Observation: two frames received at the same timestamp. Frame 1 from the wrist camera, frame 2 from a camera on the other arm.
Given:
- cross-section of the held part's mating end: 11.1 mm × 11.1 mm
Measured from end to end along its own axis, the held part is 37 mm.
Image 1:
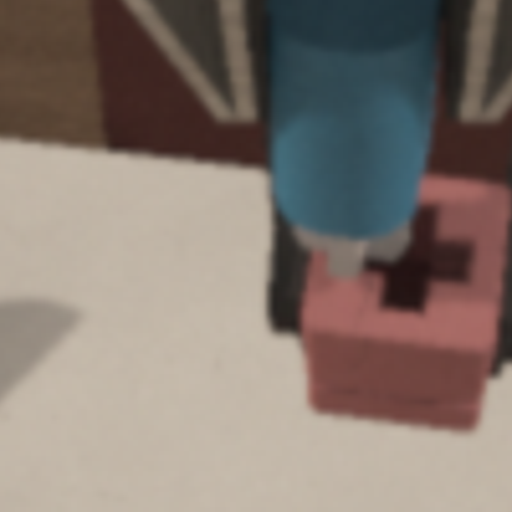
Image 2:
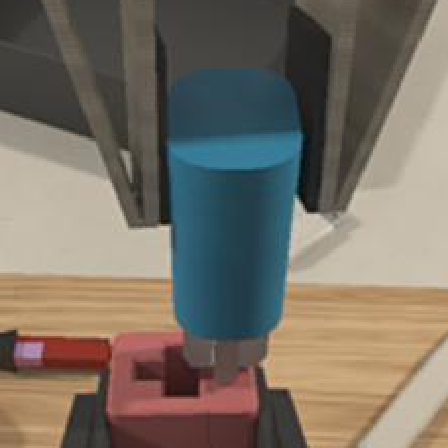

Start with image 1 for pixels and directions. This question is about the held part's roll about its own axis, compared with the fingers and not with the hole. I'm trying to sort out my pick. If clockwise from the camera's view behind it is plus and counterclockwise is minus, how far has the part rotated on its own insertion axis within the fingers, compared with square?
9°

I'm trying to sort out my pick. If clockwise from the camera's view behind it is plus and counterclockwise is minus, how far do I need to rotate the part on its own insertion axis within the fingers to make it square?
-9°
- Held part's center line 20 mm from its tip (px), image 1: (355, 107)
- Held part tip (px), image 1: (351, 244)

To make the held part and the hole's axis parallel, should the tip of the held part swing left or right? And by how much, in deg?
1° right
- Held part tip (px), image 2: (224, 359)
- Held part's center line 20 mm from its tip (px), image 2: (228, 241)
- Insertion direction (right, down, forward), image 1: [0.00, 0.49, 0.87]

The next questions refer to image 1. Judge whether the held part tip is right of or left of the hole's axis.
Left

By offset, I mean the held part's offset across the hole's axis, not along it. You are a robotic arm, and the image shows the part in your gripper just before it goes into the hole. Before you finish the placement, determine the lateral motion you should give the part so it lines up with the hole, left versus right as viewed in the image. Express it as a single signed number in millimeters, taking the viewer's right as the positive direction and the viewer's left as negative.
+6 mm
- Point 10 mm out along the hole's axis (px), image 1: (411, 205)

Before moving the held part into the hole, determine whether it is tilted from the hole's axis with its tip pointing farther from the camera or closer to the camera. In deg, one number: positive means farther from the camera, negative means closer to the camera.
-11
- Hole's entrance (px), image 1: (408, 253)
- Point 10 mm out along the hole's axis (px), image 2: (180, 304)
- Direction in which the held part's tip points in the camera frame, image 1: [-0.02, 0.65, 0.76]
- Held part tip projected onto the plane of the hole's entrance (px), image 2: (224, 365)
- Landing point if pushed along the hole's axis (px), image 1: (351, 249)

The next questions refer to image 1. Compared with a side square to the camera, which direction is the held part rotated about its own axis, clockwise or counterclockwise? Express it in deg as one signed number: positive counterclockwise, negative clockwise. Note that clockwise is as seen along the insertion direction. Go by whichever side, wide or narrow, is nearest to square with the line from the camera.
-8
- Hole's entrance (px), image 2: (181, 368)

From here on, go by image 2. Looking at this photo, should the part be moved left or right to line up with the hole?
It should be moved left.
